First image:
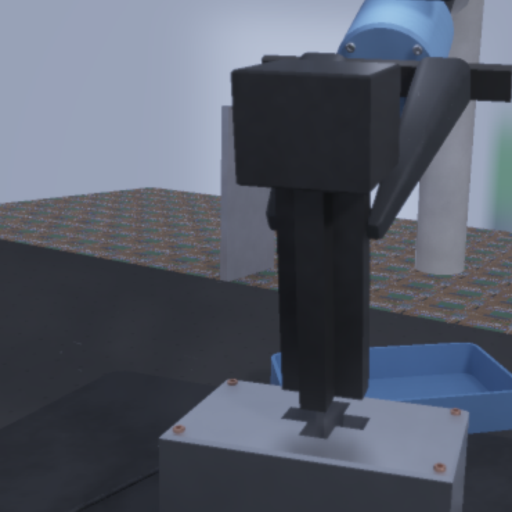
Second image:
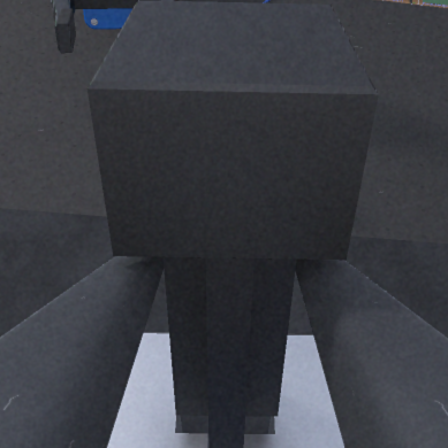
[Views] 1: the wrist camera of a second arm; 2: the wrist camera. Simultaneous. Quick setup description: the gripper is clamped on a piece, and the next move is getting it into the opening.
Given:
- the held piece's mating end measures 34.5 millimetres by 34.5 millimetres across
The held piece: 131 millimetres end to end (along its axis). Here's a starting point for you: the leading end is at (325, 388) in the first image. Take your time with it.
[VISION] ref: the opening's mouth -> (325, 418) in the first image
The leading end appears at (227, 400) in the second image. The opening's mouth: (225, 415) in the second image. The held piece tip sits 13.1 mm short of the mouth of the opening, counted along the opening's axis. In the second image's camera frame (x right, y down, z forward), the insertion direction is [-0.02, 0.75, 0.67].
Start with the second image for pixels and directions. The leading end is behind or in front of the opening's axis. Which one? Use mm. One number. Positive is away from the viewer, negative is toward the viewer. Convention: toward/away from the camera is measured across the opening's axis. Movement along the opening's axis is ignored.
0.0
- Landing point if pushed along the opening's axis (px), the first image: (324, 417)
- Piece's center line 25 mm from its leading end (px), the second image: (228, 356)
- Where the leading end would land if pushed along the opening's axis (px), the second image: (226, 416)
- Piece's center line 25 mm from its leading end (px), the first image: (325, 334)
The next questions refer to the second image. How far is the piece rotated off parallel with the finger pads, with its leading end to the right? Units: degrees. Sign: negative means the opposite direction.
-0.1
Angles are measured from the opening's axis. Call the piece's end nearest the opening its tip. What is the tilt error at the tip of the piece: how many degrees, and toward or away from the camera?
8.4° toward the camera
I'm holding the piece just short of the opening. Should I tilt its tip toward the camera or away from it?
Away from the camera.
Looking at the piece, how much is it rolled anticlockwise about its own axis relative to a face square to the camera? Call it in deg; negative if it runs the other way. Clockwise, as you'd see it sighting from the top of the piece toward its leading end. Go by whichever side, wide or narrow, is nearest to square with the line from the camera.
+0.1
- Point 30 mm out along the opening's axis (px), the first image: (328, 349)
